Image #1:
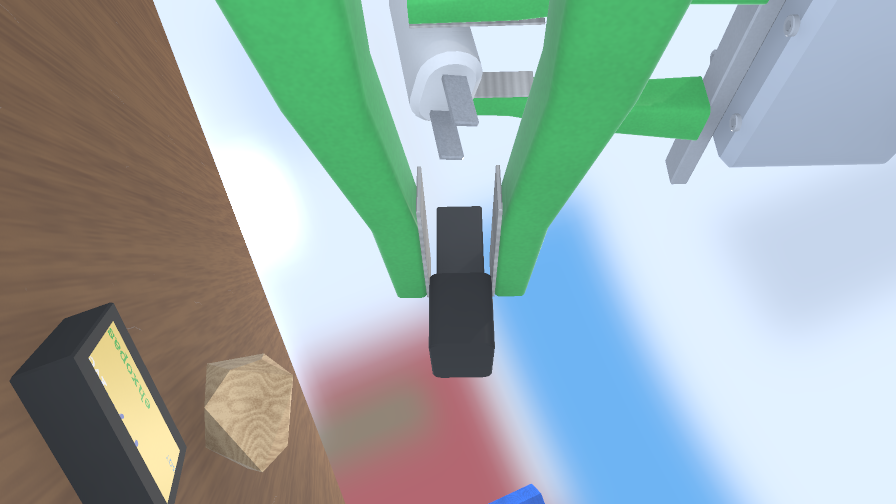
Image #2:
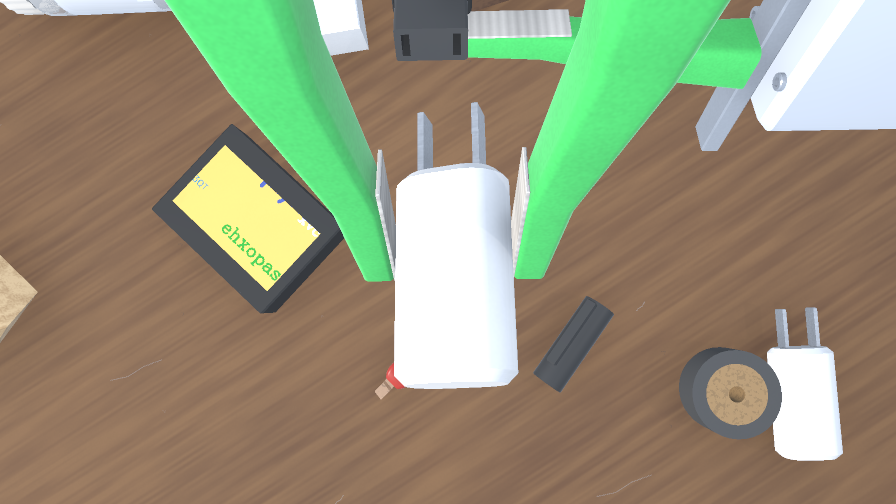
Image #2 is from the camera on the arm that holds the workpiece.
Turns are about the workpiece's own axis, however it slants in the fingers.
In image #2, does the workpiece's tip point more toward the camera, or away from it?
away

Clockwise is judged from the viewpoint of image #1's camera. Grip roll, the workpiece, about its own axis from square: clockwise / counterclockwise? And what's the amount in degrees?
17 deg clockwise
